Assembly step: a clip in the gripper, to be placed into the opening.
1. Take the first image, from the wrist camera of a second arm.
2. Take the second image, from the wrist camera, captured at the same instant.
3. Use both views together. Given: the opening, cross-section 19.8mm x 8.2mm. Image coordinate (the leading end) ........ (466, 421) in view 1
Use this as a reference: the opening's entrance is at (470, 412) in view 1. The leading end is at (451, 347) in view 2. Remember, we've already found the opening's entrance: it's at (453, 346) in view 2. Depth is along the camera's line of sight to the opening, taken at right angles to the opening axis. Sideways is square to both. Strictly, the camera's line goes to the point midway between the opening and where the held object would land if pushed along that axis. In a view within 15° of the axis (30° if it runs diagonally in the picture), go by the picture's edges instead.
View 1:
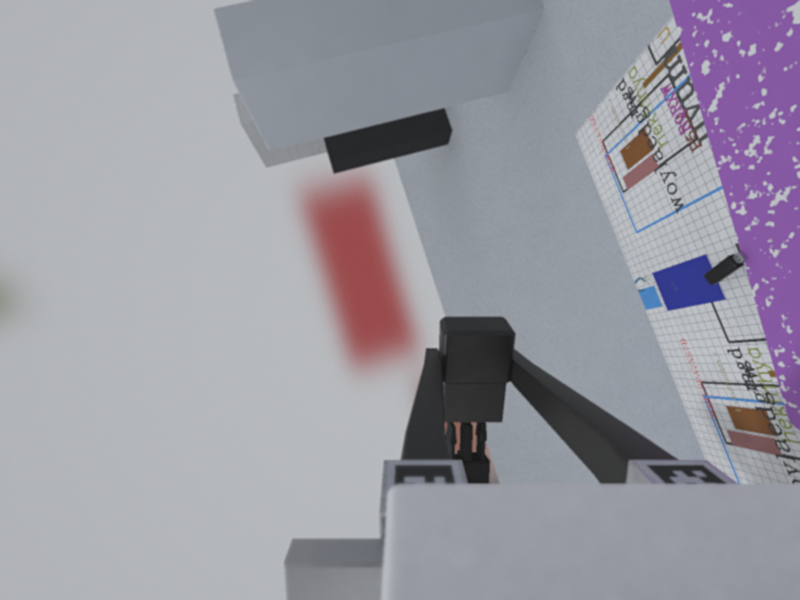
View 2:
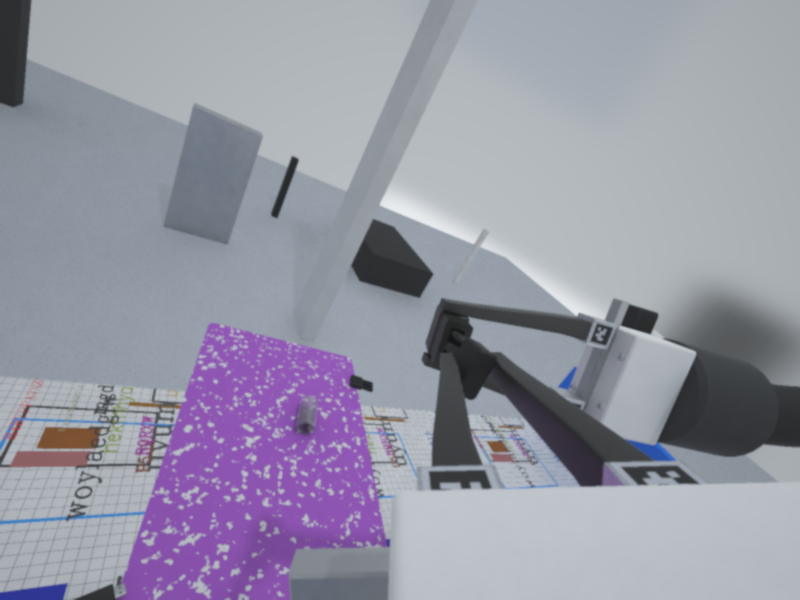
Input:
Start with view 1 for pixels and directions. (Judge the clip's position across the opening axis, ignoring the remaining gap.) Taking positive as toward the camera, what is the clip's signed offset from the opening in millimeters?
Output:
-1.9 mm
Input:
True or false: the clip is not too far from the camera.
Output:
False
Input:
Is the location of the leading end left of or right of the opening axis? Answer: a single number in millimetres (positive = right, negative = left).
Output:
-1.2
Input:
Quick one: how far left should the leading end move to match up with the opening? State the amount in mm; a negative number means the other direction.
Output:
-1.2
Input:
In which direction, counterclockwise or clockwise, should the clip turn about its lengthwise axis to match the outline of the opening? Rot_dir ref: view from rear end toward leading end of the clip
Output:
Counterclockwise
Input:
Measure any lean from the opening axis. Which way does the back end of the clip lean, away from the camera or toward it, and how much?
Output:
Toward the camera, 10 degrees.
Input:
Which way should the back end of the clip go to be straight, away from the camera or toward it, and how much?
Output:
Away from the camera, 10 degrees.
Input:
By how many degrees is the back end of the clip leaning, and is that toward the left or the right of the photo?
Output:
2°, toward the right.
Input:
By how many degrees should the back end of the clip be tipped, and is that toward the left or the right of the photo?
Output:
2°, toward the left.
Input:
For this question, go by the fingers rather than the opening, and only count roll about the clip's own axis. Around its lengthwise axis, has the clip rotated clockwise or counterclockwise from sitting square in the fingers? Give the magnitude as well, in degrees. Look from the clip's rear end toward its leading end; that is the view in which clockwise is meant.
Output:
29 degrees clockwise
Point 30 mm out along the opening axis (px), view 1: (466, 464)
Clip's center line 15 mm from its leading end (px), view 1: (465, 450)
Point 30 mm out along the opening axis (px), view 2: (461, 364)
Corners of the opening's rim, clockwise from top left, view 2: (451, 327), (466, 331), (454, 365), (440, 361)
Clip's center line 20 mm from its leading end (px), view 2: (463, 361)
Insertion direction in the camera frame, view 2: [0.00, -0.18, 0.98]
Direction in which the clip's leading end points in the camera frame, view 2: [-0.17, -0.22, 0.96]
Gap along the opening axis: 6.8 mm
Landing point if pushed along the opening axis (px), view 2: (449, 344)
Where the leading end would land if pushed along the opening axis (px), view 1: (467, 409)
